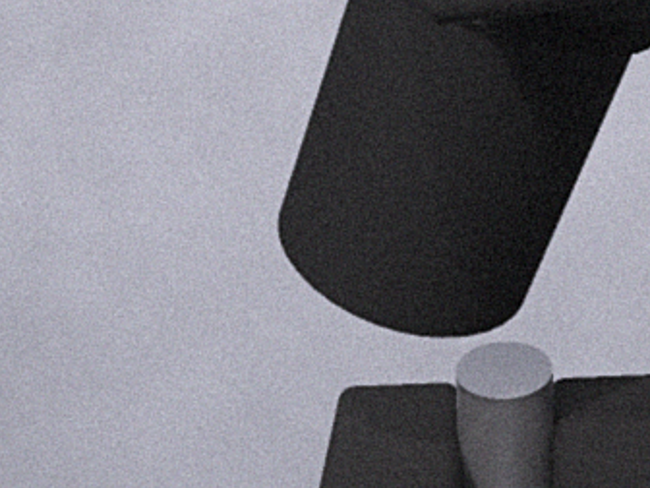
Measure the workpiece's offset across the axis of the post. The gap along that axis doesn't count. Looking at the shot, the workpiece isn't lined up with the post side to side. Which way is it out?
Left
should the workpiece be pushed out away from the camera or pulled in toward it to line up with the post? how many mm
pushed out away from the camera, 2.4 mm
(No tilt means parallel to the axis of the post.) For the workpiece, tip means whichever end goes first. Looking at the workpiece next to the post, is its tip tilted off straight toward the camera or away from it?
Its tip is tilted off away from the camera.
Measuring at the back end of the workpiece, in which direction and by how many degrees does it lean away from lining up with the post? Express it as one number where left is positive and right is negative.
-21°
